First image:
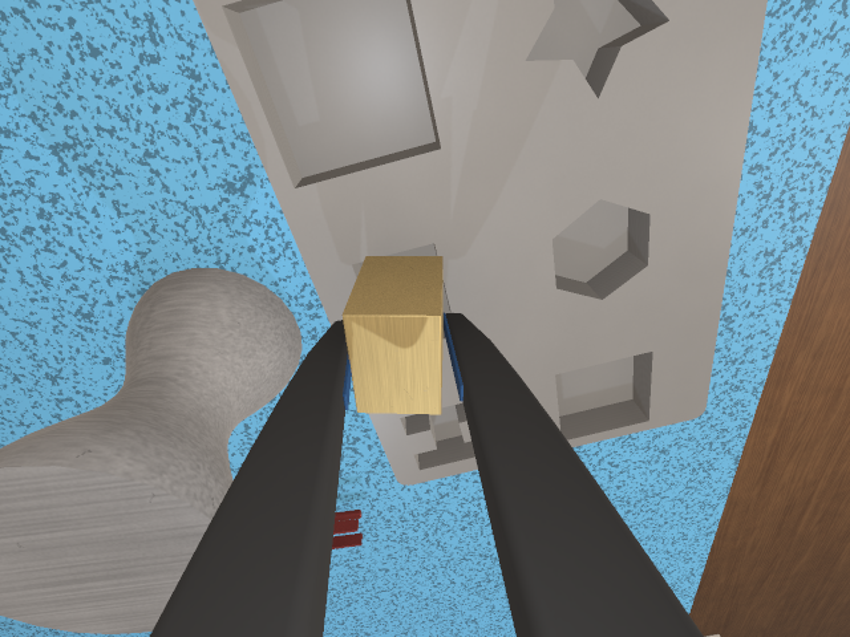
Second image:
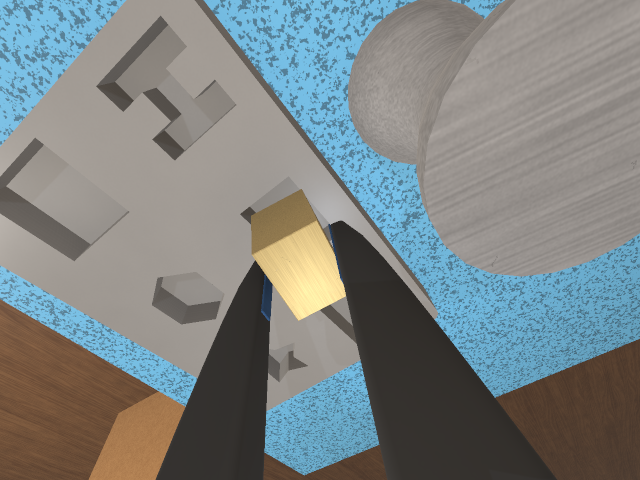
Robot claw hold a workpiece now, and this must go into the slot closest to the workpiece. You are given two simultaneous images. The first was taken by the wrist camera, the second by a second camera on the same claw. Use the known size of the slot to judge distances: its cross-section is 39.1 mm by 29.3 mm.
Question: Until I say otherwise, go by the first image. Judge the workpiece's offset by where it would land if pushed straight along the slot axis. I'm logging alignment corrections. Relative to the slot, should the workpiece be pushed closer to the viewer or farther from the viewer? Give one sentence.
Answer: It should be pushed farther from the viewer.
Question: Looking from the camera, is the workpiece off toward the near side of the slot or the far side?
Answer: Near side
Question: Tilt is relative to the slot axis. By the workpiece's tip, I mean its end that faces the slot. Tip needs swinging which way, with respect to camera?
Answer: Away from the camera.
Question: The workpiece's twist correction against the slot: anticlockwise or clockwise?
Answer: The twist correction is anticlockwise.
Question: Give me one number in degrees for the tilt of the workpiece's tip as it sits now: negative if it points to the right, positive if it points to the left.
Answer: -8°
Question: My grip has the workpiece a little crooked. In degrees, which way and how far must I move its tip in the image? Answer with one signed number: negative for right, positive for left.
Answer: 8°
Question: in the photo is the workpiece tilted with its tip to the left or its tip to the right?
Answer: right
